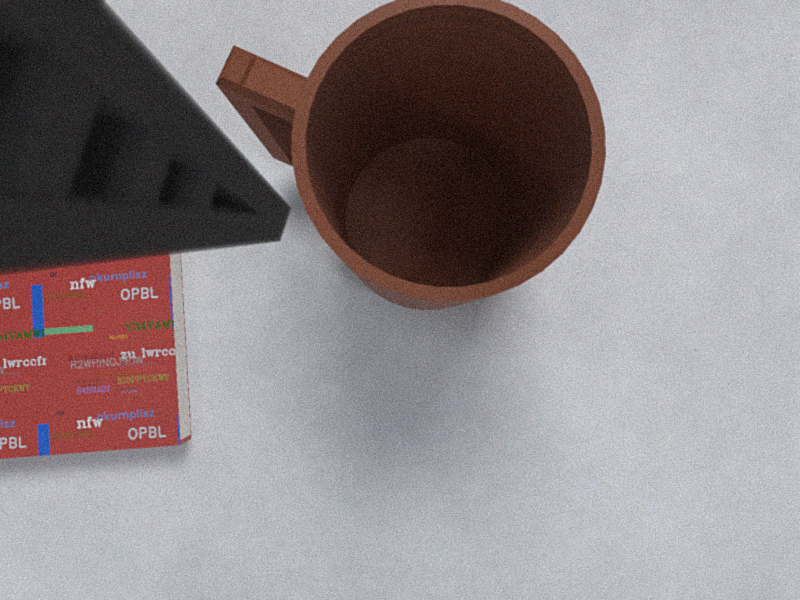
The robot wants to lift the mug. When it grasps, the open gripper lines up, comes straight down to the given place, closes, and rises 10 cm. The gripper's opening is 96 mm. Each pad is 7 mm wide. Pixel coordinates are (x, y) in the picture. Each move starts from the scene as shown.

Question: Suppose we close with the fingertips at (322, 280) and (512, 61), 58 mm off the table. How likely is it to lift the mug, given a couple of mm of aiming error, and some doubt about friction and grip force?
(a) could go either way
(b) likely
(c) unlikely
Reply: b

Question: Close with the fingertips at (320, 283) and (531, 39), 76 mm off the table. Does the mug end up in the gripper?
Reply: Yes

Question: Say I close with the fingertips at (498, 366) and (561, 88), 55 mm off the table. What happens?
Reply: It slips out as the fingers close.

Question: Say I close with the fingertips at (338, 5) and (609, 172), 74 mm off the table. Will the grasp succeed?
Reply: No
